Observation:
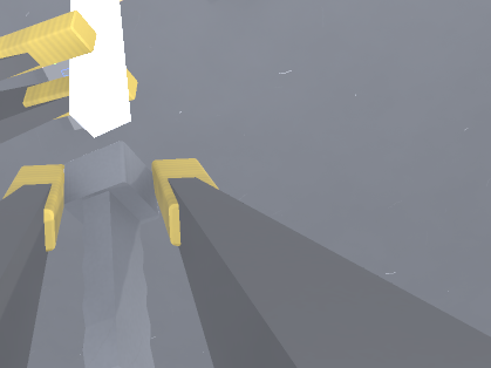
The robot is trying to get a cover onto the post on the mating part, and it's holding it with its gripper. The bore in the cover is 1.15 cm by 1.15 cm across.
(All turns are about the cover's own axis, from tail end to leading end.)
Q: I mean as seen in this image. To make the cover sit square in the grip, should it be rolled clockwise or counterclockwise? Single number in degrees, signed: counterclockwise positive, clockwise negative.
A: -29
